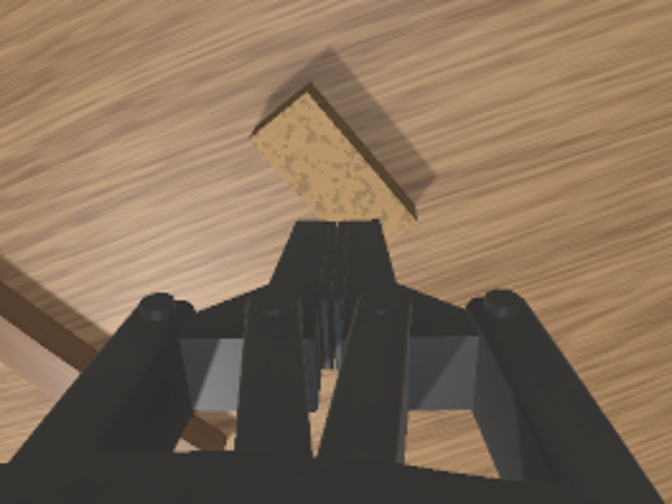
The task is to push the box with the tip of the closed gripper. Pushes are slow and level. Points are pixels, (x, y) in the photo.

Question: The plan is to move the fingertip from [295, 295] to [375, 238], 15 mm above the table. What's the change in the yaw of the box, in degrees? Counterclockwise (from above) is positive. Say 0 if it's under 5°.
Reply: 23
